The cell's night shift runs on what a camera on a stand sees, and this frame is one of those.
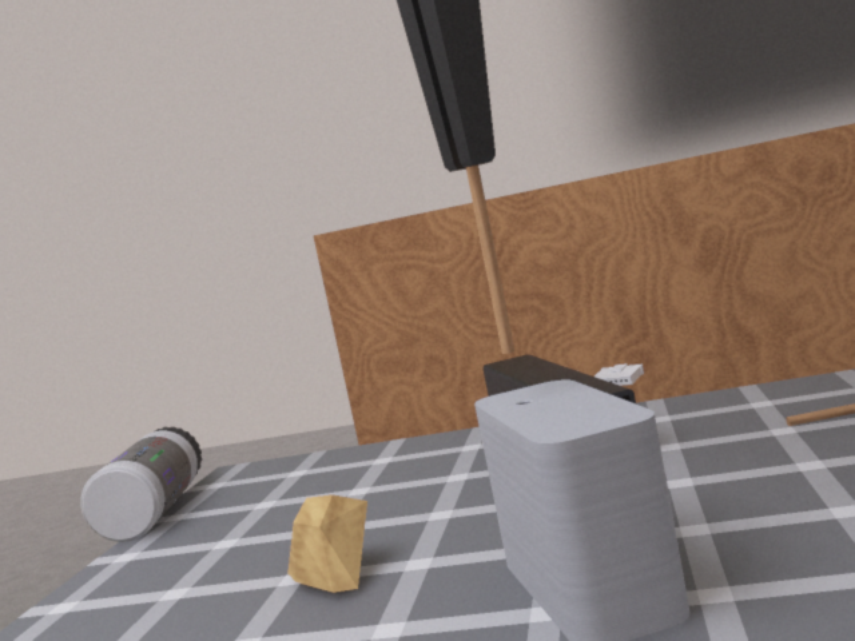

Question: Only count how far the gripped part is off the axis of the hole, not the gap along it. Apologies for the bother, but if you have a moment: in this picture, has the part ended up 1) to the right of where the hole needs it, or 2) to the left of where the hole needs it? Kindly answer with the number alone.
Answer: 2

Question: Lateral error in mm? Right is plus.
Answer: -1.8 mm

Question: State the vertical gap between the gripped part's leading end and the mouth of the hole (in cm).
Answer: 1.56 cm

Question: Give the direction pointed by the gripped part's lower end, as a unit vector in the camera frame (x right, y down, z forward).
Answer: [0.20, 0.97, 0.11]

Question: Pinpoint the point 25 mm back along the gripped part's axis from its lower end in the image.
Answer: (493, 274)

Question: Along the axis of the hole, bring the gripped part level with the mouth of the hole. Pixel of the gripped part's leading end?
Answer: (517, 400)

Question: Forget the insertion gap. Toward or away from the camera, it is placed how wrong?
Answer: Too far away from the camera

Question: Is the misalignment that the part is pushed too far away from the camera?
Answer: Yes

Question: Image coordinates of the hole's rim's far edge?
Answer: (523, 400)

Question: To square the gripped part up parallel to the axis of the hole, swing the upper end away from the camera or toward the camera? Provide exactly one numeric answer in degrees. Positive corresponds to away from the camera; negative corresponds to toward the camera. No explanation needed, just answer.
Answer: 0

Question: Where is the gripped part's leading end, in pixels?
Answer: (508, 352)

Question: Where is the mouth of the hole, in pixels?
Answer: (524, 402)

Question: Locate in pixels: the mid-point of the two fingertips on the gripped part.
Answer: (470, 167)
